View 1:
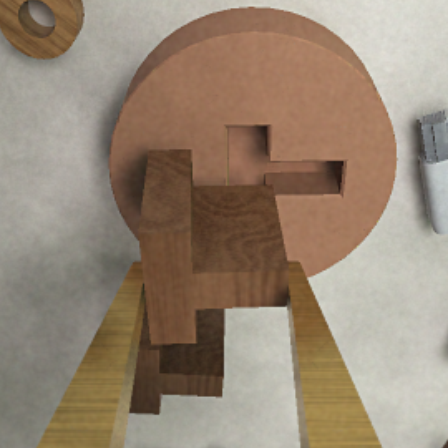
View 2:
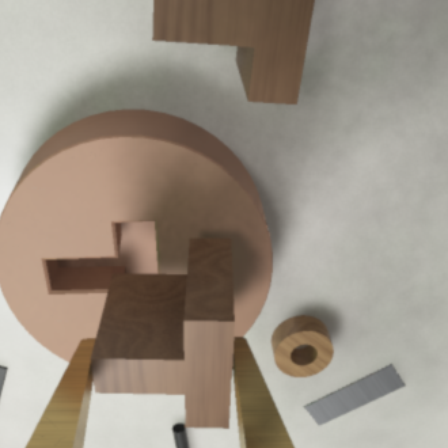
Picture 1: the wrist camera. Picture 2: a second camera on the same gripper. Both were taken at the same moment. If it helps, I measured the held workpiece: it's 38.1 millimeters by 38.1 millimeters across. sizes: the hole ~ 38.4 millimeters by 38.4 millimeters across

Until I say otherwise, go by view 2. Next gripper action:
Tilt the held workpiece's tail end 3° right, pivoting on its leading end. Move the held workpiece 23.6 mm left and 4.8 mm away from the camera. Then guide it straight in.
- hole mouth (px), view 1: [285, 180]
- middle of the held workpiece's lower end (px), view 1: [213, 202]
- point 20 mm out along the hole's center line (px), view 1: [289, 212]
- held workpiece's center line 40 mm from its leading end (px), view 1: [216, 280]
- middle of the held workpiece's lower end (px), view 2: [171, 290]
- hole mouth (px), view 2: [102, 275]
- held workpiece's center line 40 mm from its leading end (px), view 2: [163, 367]
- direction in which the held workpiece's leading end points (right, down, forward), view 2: [0.05, -0.62, 0.78]
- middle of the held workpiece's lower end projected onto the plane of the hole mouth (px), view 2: [171, 271]
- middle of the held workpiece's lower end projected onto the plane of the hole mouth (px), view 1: [214, 183]

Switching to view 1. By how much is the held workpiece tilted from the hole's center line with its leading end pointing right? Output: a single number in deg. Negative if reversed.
-3

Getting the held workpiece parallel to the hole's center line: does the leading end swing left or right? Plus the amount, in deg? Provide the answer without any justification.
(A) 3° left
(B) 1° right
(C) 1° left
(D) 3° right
D
